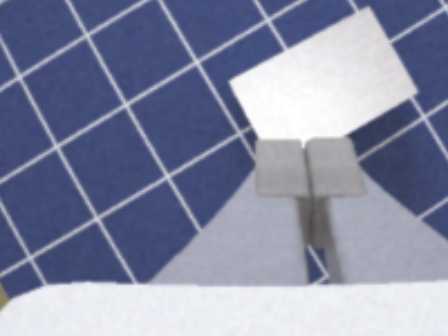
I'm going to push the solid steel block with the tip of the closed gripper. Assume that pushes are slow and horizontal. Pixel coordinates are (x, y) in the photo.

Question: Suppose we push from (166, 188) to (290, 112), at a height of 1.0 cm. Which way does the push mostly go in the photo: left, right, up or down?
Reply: right

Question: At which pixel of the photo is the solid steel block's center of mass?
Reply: (321, 91)

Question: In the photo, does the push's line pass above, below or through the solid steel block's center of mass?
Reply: Through it

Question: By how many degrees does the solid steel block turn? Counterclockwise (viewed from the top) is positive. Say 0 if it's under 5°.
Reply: 0
